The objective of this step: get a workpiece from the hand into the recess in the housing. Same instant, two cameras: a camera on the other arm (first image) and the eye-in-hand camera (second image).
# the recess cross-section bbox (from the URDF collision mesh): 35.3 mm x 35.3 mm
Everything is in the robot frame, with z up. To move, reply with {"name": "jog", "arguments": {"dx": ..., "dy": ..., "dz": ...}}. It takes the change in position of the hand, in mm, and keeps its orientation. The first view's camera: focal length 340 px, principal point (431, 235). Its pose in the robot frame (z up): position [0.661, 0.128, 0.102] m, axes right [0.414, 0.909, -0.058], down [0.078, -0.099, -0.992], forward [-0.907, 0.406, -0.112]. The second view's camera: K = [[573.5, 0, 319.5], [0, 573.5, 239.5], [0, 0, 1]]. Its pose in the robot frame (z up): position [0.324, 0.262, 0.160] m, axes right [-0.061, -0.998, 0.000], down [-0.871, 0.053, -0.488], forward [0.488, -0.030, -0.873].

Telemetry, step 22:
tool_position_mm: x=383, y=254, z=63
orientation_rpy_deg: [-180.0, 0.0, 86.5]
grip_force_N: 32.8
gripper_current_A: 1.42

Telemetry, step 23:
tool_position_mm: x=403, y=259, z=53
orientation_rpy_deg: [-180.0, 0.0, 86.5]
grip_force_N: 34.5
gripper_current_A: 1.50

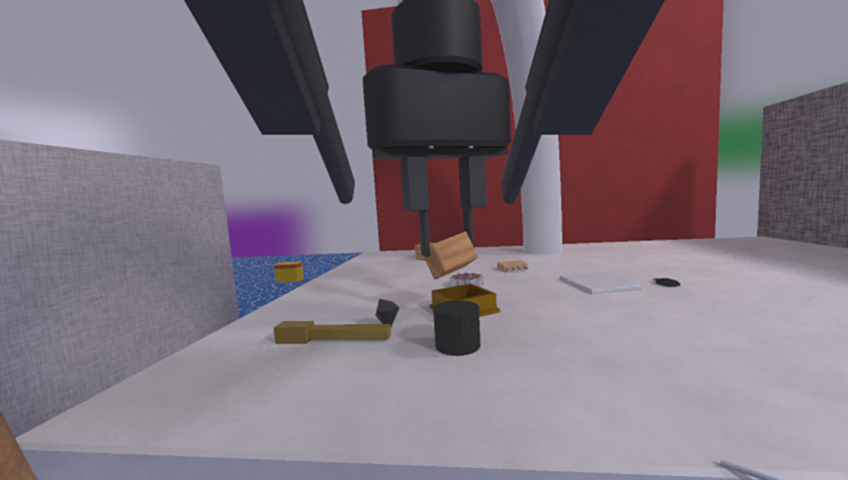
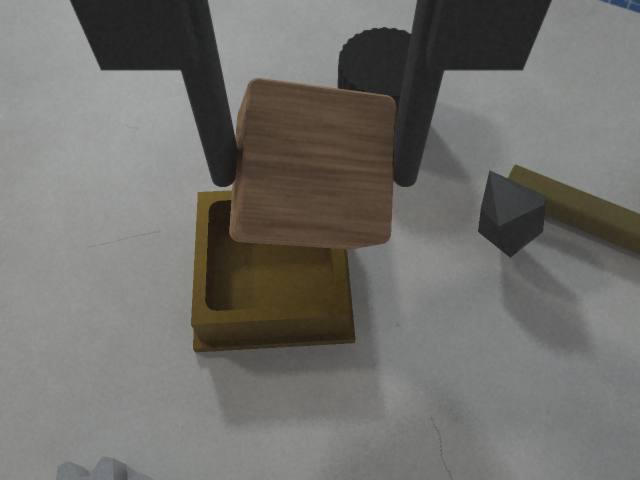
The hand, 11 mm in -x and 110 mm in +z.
{"name": "jog", "arguments": {"dx": -11, "dy": 0, "dz": 110}}
